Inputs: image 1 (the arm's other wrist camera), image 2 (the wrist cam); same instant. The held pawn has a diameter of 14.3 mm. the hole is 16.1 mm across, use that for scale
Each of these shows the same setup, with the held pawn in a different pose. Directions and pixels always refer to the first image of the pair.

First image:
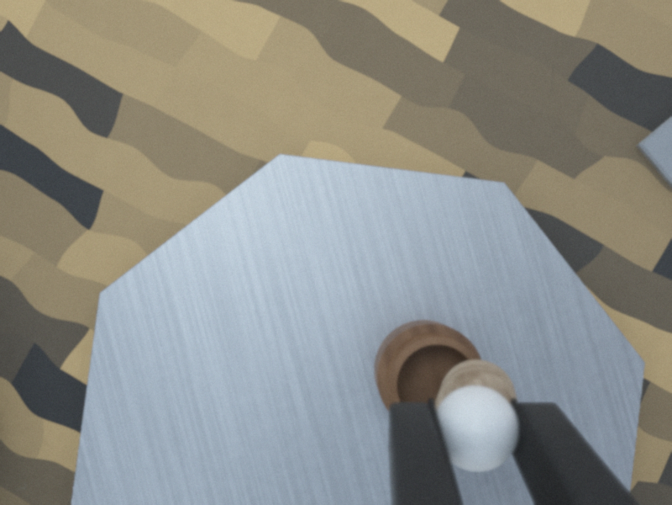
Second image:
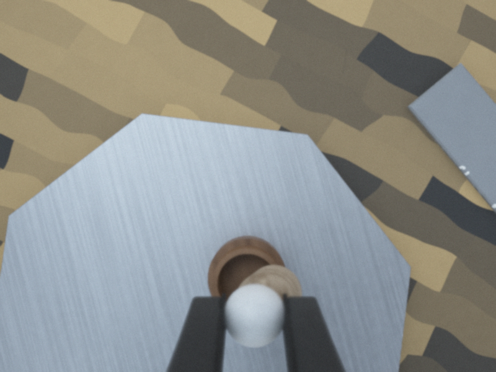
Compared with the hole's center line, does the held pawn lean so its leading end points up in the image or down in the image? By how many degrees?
1° up

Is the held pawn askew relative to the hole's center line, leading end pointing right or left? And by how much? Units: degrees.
12° right

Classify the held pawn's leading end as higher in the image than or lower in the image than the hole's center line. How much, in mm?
1.6 mm lower
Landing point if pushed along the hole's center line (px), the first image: x=474, y=393

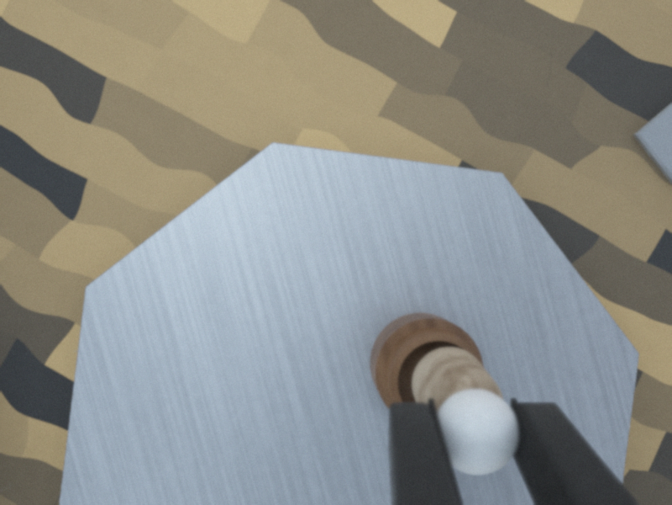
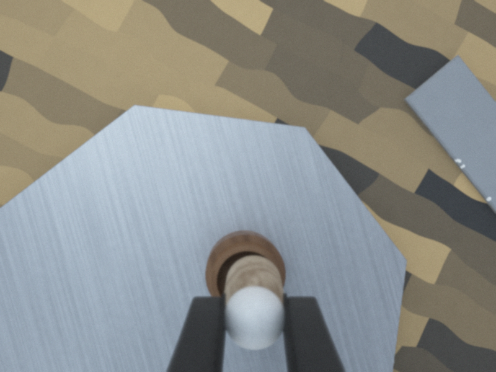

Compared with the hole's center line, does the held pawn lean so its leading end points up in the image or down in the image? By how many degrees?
5° up

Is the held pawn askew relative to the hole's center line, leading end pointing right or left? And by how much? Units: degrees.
3° right

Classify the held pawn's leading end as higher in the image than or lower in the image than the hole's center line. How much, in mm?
0.1 mm higher
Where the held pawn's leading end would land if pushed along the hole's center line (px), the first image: x=447, y=381
